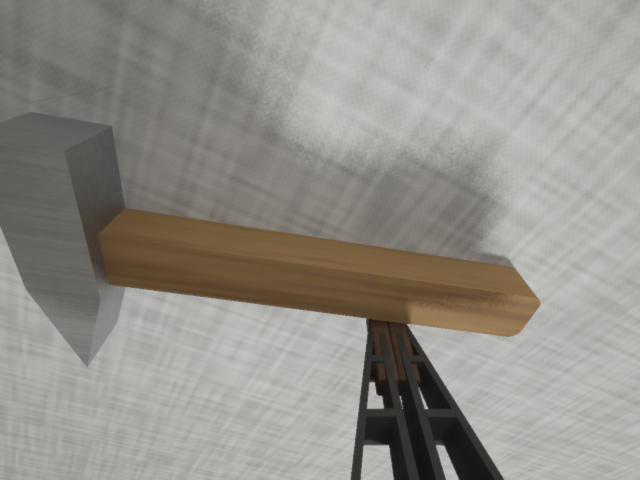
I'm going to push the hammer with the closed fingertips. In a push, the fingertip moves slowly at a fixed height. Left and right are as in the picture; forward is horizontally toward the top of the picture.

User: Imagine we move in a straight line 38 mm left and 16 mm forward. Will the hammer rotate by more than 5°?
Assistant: No
